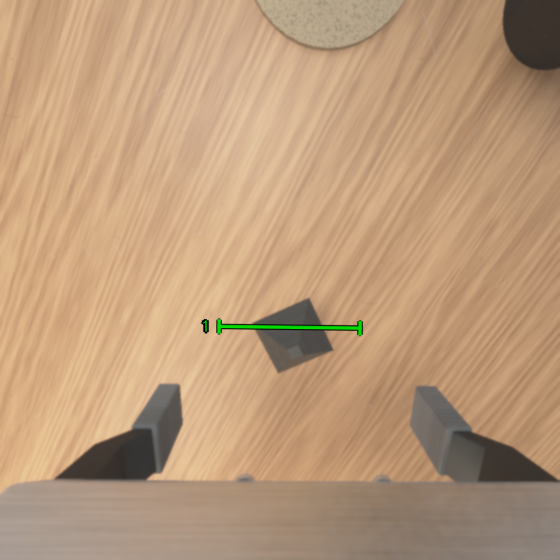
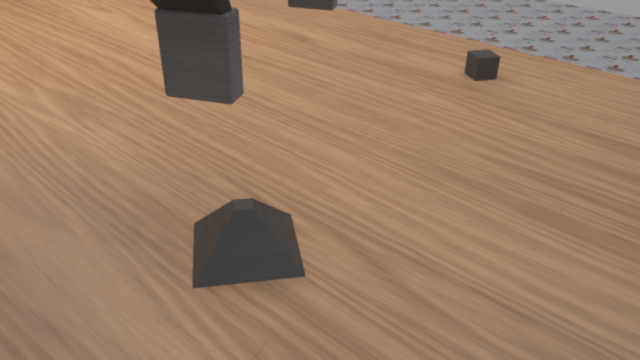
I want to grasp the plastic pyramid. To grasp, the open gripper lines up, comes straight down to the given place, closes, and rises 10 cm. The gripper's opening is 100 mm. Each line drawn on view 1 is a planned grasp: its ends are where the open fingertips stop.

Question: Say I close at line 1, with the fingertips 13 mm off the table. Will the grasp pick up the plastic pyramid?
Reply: No
